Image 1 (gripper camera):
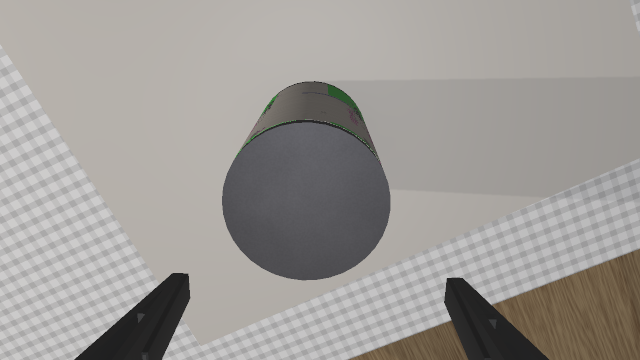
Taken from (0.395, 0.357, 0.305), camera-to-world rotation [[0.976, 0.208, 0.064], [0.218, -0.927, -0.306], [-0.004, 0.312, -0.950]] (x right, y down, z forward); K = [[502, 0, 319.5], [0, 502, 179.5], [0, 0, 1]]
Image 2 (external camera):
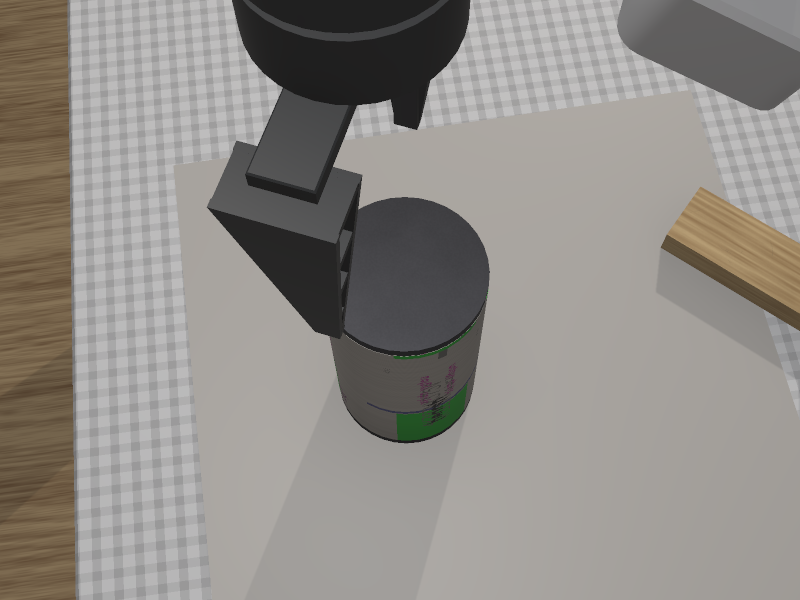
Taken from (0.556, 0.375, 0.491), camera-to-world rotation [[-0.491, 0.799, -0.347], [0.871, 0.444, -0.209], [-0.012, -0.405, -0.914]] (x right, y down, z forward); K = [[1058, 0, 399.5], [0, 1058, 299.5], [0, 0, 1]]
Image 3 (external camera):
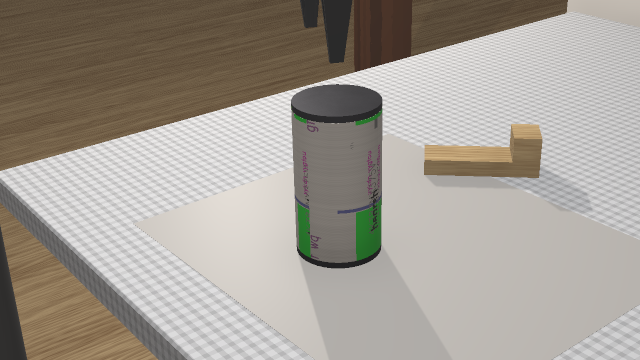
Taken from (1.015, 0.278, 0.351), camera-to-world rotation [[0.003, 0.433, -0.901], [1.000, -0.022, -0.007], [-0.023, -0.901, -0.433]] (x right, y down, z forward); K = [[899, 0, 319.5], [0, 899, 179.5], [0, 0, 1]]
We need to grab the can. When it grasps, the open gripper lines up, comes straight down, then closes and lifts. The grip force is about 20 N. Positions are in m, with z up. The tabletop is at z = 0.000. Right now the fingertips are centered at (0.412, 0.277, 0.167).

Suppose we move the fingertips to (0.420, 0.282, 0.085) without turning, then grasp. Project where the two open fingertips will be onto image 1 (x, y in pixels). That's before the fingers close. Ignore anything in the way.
(252, 188) and (423, 191)

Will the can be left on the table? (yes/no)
yes

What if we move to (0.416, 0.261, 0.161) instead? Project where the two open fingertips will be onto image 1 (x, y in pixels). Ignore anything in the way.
(198, 321) and (438, 325)

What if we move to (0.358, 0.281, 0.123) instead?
(82, 192) and (289, 196)

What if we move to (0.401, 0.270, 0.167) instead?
(154, 299) and (406, 303)

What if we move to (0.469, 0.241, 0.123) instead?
(337, 332) and (525, 335)
